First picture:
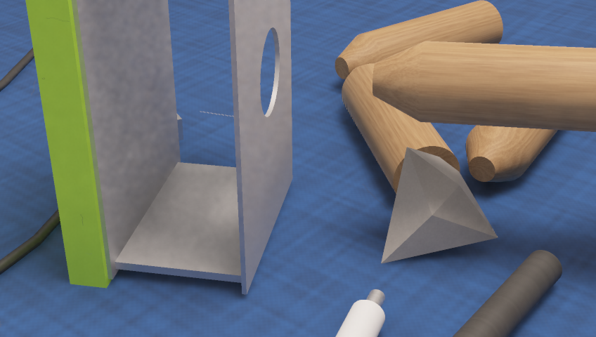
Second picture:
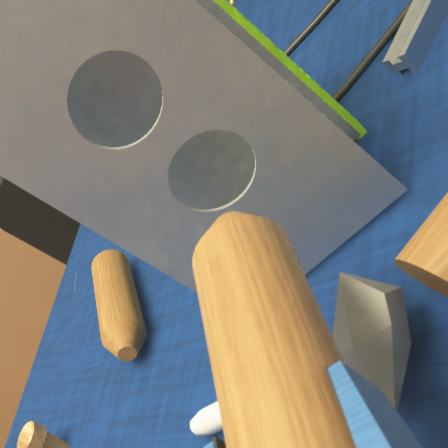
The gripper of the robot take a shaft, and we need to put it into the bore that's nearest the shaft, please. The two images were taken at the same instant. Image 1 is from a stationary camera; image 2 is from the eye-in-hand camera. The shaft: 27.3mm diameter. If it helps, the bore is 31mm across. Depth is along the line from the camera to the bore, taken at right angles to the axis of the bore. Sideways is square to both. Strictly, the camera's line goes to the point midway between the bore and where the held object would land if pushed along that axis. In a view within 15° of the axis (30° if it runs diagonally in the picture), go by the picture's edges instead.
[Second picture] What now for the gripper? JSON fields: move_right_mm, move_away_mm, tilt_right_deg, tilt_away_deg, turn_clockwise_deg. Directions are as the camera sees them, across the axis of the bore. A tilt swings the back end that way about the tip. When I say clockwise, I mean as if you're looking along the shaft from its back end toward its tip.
{"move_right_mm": -0.5, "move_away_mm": 0.2, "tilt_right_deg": 1, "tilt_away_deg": 1, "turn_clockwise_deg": 0}
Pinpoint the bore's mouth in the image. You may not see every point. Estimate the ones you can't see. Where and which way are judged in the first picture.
(270, 72)
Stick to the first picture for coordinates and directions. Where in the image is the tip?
(374, 79)
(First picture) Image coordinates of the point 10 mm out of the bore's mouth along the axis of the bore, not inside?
(298, 74)
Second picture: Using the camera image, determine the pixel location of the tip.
(231, 227)
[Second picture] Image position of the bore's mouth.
(211, 173)
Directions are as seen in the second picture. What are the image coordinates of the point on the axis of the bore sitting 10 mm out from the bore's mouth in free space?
(216, 186)
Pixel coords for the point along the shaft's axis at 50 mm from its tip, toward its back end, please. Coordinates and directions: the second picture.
(265, 339)
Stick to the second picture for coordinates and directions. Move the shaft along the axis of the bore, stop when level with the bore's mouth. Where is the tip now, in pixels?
(212, 172)
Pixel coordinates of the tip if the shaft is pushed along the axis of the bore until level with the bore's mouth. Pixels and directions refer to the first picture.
(270, 72)
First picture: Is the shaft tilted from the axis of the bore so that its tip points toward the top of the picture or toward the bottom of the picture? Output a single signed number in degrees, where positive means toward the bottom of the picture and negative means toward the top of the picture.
1
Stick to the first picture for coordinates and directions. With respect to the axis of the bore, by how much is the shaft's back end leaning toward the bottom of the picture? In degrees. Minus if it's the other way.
-1
